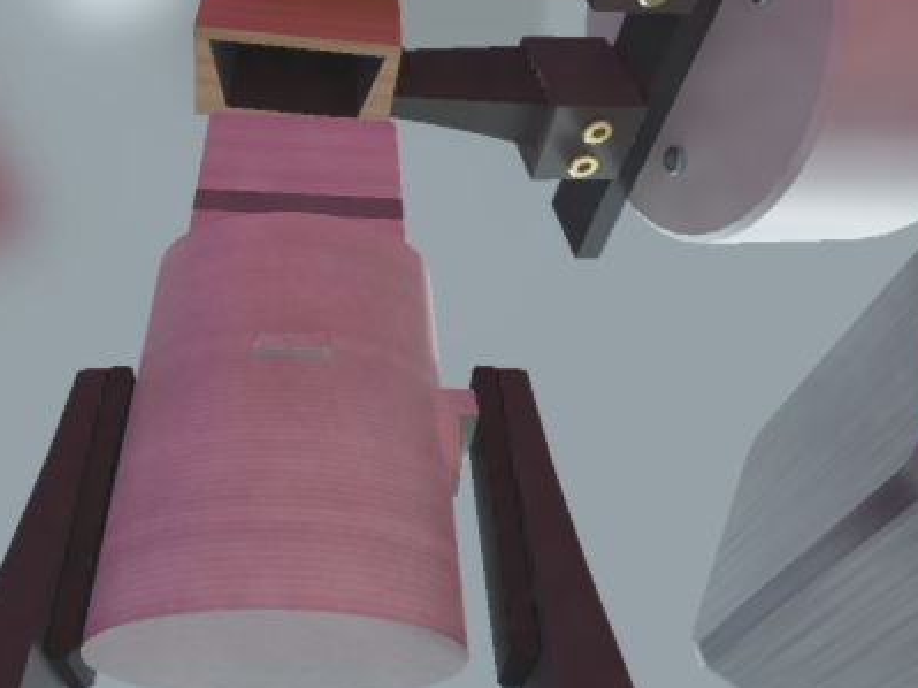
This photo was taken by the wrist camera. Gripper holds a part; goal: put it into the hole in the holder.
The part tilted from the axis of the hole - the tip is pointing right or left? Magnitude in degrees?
1° left

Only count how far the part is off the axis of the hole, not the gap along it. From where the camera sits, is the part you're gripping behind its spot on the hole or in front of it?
Behind

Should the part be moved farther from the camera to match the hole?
No

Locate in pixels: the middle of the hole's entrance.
x=294, y=81

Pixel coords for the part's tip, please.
x=301, y=145

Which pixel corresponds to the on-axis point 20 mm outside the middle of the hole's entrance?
x=284, y=178

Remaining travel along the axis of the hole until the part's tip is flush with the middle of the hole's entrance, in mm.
12.5 mm

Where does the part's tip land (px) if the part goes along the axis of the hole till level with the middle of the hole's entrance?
x=306, y=88

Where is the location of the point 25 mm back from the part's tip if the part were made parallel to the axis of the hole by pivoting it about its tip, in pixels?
x=289, y=295

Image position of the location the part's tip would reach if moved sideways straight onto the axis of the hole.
x=288, y=139
